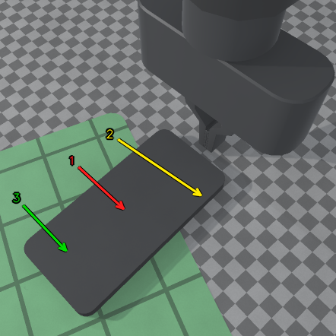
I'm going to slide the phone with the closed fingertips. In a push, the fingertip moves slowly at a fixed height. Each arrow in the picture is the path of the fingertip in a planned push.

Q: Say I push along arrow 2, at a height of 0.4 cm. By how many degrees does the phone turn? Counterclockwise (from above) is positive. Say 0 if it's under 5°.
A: -41
